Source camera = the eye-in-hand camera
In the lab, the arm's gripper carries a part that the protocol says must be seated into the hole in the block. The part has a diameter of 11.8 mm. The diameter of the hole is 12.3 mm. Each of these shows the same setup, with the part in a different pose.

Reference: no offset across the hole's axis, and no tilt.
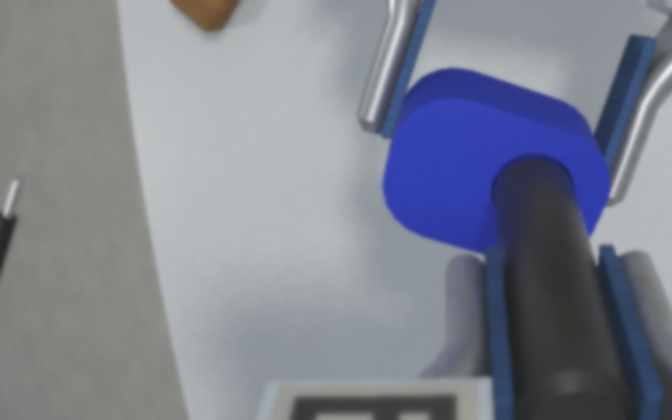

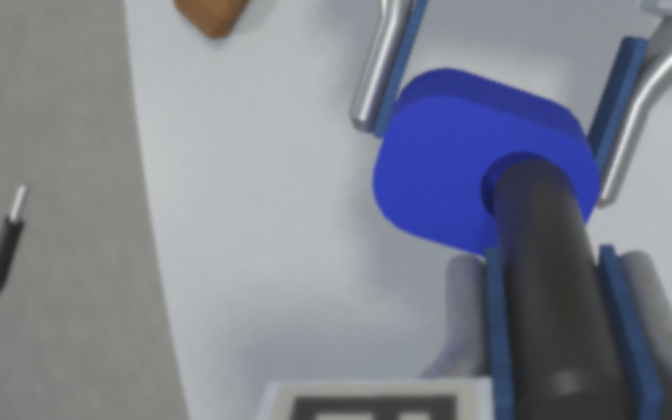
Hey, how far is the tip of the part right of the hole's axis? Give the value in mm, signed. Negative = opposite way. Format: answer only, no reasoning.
+1.5

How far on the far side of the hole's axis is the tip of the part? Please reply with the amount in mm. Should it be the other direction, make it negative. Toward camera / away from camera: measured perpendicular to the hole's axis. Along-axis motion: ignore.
+0.4

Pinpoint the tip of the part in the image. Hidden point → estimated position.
(532, 192)

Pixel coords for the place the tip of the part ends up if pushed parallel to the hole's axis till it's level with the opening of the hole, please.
(532, 191)

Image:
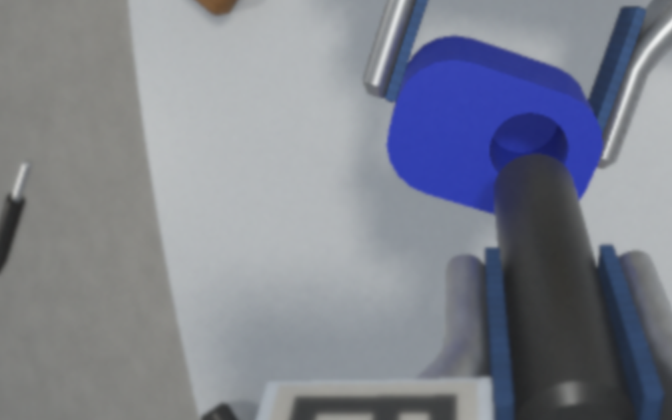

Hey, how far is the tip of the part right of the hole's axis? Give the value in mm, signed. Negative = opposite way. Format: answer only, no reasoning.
-0.5

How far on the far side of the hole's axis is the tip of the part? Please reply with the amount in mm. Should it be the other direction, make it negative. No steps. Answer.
+2.1

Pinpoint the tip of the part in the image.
(533, 186)

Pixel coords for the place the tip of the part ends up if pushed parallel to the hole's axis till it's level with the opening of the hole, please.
(528, 162)

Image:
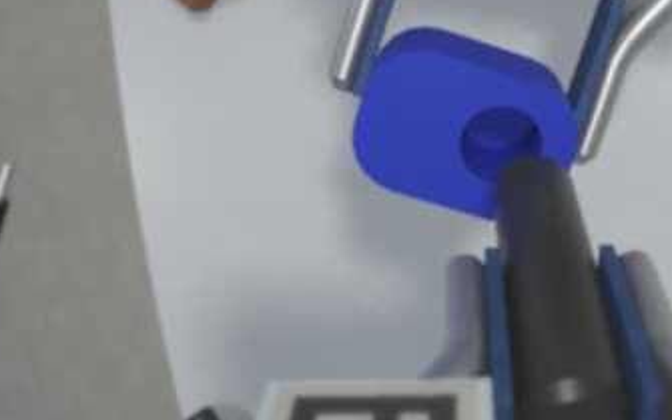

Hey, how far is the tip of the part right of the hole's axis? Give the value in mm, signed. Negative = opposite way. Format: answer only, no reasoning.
+3.5

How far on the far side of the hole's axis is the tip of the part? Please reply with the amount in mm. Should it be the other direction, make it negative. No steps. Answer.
+5.9

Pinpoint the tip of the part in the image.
(532, 188)

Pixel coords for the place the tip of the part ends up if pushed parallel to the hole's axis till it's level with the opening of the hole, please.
(530, 177)

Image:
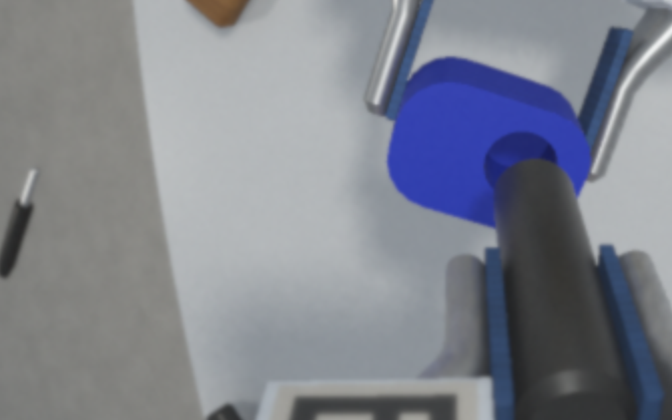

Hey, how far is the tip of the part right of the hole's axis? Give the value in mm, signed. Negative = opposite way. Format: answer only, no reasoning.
+1.0

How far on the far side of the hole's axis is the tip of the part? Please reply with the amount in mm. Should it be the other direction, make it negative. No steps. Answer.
-1.9

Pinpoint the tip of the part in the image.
(532, 192)

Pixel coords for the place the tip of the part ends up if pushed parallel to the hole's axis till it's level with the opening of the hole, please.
(525, 154)

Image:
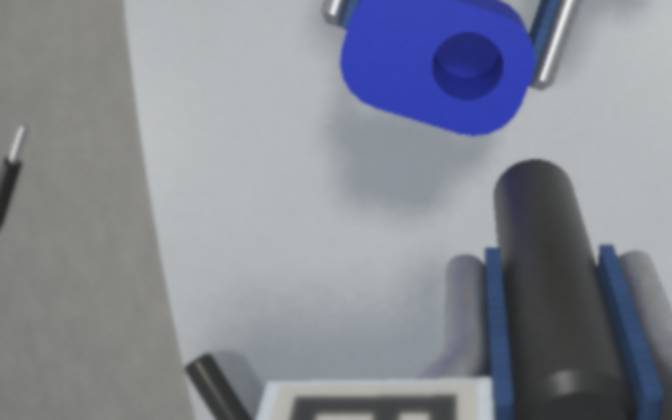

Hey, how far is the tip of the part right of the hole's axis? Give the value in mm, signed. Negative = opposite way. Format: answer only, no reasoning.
+7.6

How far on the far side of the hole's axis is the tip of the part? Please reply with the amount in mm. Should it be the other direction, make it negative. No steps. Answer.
+12.6

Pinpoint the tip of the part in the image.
(532, 192)

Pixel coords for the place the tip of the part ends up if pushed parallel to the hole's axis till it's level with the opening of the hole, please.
(520, 129)

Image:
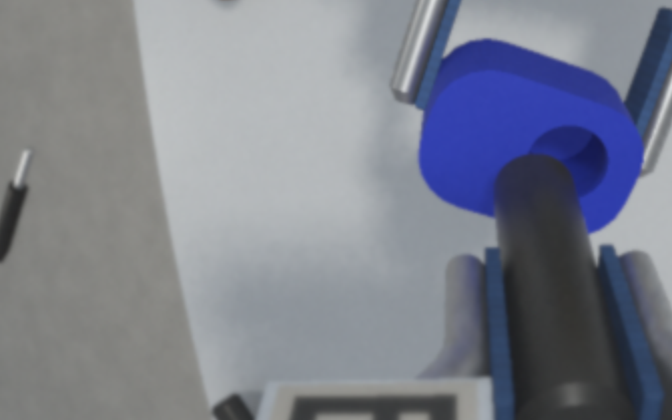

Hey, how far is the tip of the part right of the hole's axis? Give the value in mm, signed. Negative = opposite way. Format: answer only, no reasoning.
-5.7

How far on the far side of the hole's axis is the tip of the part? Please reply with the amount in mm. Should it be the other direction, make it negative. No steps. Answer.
+0.9

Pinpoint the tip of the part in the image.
(533, 186)

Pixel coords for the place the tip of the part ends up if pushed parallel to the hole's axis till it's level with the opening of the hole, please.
(531, 177)

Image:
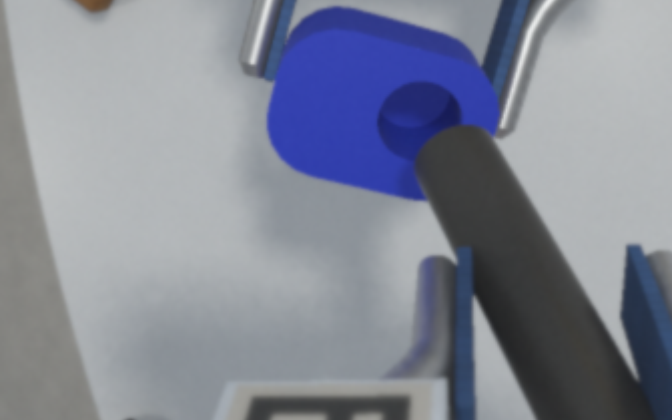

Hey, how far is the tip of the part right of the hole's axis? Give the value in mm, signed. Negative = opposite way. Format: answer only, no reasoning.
+2.9

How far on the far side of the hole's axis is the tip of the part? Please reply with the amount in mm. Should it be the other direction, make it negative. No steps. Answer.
+2.9

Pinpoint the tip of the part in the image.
(451, 151)

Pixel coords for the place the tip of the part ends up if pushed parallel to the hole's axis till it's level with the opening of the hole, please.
(445, 134)
